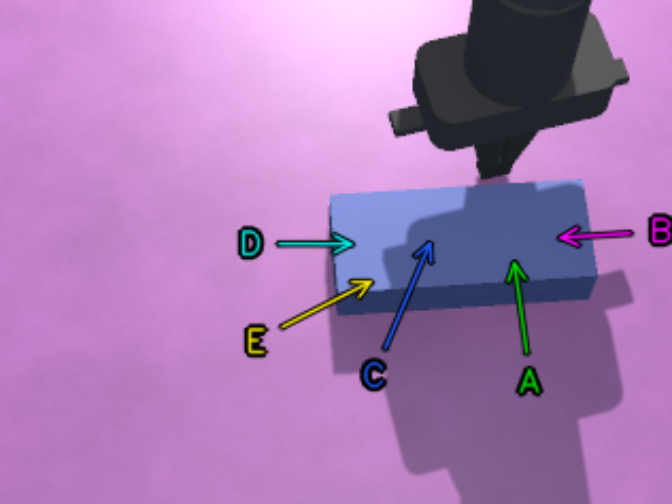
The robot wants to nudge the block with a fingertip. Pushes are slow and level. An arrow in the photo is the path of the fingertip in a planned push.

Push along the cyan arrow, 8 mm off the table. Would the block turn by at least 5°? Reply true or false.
false
